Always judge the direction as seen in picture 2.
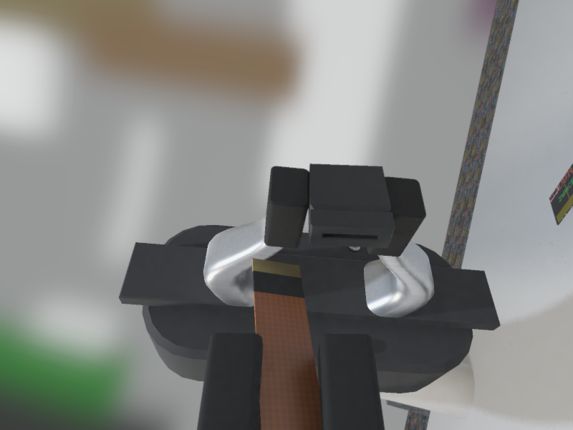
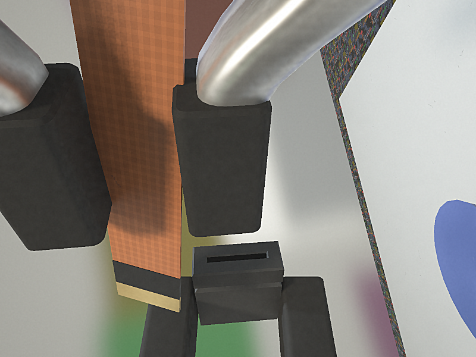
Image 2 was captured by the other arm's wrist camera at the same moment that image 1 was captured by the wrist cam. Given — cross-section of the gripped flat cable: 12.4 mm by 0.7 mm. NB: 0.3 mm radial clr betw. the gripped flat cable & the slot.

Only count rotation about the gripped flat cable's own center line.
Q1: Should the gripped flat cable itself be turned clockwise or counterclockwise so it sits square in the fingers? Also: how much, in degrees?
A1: 20.2° counterclockwise
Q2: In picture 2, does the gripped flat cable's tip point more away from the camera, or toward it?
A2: Away
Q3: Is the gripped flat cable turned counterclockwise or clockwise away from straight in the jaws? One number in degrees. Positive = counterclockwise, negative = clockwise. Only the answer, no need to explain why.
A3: -20.2
